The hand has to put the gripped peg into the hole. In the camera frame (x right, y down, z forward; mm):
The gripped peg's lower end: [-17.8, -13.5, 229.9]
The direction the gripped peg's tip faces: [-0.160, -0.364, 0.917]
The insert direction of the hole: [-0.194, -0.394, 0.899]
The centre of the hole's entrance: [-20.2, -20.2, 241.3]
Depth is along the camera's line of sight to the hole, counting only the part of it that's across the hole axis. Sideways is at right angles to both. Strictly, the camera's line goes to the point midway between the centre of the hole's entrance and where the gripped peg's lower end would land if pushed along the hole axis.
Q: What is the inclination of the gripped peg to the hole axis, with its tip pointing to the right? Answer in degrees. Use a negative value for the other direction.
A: +1

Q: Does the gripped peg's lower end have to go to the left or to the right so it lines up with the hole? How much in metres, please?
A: 0.0006 m right

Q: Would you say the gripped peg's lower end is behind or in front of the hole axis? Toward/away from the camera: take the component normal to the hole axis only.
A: Behind
